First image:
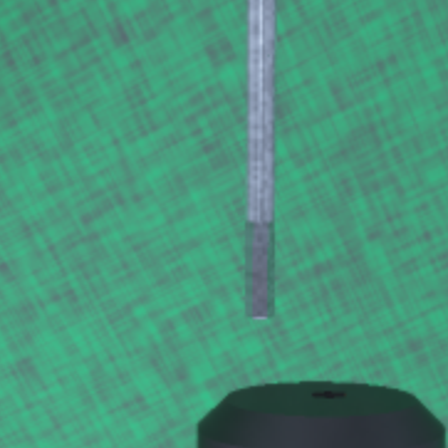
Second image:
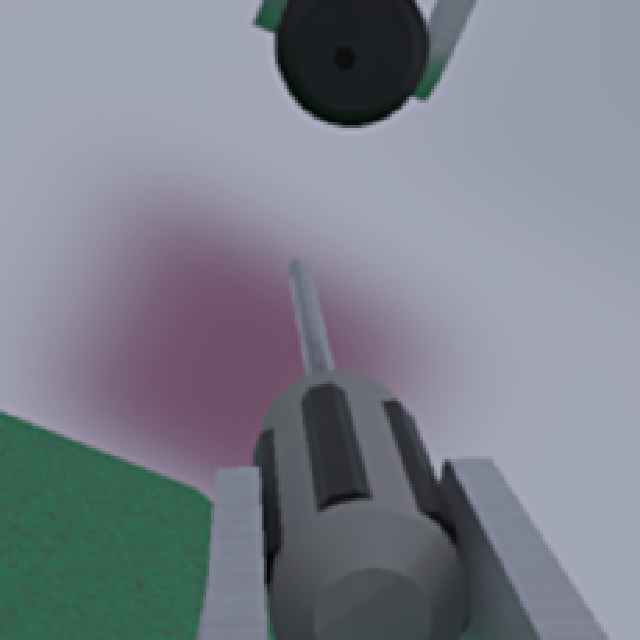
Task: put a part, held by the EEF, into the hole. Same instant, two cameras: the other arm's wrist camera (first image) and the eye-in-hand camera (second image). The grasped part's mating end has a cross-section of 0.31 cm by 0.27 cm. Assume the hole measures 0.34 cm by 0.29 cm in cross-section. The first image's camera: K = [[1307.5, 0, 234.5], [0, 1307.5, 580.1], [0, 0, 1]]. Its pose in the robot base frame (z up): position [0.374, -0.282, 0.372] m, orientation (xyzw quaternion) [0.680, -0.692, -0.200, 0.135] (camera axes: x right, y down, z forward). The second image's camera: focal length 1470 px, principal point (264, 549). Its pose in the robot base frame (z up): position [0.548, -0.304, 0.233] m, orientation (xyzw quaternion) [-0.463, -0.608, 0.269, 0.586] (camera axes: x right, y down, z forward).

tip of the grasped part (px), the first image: (259, 317)
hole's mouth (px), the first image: (328, 394)
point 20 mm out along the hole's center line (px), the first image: (334, 153)
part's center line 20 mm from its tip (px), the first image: (260, 119)
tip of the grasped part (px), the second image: (298, 267)
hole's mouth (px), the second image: (344, 58)
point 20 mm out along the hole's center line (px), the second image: (355, 68)
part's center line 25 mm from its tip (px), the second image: (306, 305)
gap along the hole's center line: 3 mm
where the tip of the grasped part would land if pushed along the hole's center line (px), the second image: (297, 263)
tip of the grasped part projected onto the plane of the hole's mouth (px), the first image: (259, 346)
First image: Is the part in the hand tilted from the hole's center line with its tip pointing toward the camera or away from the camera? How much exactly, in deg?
0.0°
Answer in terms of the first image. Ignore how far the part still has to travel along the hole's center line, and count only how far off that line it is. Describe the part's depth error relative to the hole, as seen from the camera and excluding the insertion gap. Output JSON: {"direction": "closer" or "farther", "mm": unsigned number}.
{"direction": "farther", "mm": 28}
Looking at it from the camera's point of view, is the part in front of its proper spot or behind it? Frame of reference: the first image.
behind
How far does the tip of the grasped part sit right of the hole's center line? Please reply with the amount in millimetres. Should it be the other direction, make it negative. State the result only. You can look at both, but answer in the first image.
-7
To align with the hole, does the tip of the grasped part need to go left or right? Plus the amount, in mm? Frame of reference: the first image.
7 mm right
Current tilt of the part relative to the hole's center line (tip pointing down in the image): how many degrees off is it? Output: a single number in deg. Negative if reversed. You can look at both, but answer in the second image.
0.0
